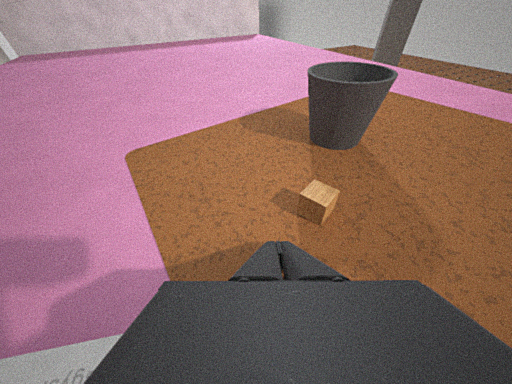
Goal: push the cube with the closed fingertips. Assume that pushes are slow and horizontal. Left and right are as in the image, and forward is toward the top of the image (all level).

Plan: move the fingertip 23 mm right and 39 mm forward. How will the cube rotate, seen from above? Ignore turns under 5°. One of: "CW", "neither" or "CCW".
CW

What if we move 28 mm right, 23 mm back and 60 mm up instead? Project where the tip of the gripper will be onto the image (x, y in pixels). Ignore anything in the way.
(368, 217)

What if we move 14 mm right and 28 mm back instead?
(306, 294)
